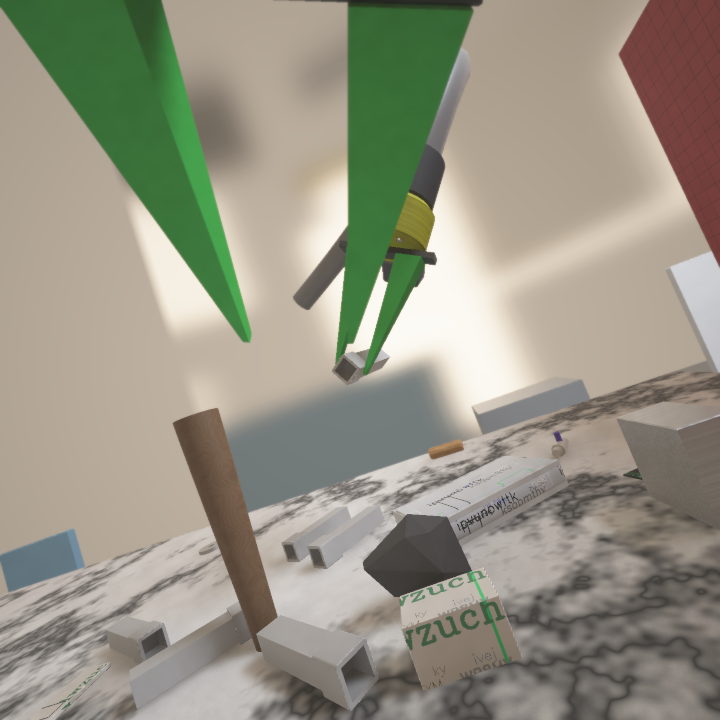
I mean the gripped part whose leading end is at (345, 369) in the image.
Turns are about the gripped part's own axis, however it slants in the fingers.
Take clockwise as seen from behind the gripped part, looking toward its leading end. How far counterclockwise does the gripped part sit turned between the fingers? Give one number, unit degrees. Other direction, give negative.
26
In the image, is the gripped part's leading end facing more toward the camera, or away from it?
toward
